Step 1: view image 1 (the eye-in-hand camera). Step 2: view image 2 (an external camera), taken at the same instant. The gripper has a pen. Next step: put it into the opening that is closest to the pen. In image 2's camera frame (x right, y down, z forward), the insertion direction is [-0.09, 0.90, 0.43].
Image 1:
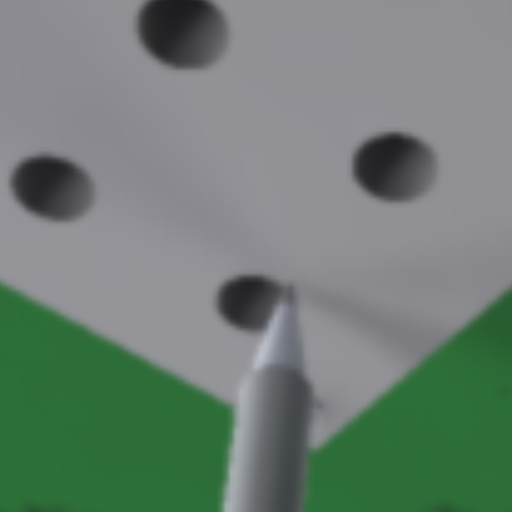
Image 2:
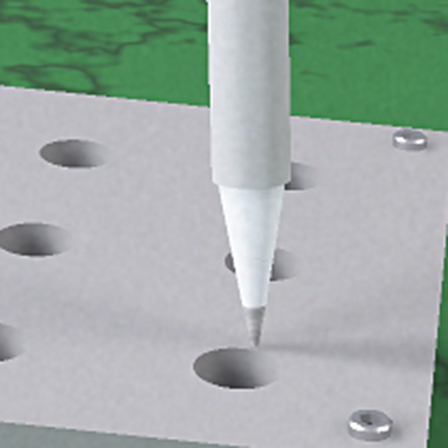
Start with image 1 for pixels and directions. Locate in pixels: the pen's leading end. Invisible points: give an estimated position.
(290, 286)
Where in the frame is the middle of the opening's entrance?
(255, 304)
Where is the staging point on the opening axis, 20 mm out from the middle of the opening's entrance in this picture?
(238, 456)
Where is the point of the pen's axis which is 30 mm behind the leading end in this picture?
(266, 484)
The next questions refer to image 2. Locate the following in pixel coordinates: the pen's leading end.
(255, 345)
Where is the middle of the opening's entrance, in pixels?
(237, 368)
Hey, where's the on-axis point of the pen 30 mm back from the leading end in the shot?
(249, 48)
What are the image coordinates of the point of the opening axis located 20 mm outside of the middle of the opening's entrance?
(250, 180)
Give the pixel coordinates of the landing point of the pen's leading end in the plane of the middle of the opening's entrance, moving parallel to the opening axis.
(255, 346)
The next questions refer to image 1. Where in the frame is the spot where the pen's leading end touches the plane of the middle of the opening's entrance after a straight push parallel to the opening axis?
(290, 284)
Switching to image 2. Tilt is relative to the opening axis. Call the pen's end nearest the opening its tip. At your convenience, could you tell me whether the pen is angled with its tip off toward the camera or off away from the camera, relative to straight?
Toward
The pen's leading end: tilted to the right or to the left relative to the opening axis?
Right
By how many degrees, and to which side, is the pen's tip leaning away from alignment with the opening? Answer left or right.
5 degrees, right
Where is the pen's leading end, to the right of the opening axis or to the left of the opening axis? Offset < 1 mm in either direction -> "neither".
Right
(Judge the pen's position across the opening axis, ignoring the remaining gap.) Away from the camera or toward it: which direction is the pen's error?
Away from the camera.
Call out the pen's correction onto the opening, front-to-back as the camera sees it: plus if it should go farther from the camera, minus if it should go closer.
-4.8 mm
